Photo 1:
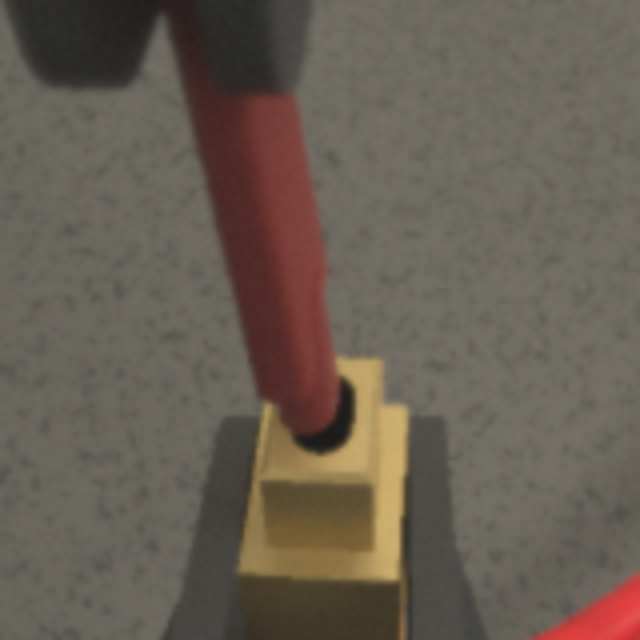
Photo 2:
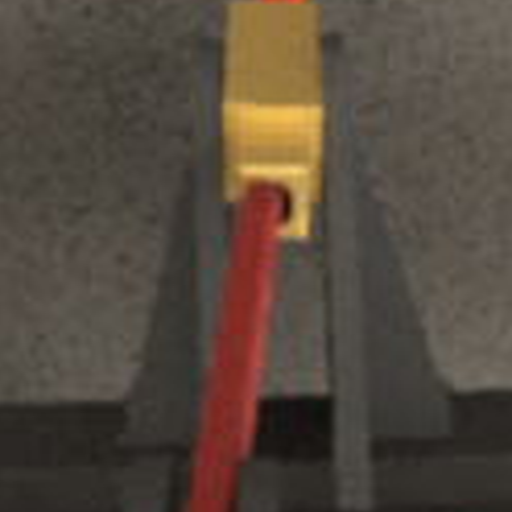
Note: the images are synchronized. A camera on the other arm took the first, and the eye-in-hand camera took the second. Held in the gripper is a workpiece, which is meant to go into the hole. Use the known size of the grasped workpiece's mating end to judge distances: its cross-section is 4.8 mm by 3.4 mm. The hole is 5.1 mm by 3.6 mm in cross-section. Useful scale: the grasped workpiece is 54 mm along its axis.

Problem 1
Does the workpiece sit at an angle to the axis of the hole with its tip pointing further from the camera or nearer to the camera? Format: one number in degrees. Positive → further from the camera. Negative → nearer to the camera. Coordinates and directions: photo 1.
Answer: -1

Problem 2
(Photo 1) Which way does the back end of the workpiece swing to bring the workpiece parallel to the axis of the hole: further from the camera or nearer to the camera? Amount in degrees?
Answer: nearer, 1°

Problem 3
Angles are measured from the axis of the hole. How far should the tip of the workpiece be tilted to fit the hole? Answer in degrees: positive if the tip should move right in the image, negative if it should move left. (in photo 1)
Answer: -5°

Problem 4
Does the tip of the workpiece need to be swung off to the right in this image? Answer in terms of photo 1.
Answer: No.

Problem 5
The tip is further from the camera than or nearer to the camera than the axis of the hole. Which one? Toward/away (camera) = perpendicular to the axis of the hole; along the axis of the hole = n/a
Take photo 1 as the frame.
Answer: further

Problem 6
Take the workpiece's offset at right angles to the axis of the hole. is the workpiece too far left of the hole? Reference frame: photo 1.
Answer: yes

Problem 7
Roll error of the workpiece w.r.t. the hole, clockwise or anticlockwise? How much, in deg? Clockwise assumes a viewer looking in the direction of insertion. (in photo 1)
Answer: 0°
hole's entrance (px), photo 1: (323, 411)
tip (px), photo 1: (309, 396)
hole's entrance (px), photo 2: (272, 205)
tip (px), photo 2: (261, 200)
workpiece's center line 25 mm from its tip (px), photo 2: (225, 438)
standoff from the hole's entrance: 0.000 m
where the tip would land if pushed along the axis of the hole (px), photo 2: (262, 198)
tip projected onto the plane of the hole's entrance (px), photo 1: (309, 399)

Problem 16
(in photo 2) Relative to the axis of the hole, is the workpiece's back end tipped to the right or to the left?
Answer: left

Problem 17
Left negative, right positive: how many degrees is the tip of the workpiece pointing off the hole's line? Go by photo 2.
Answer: 5°
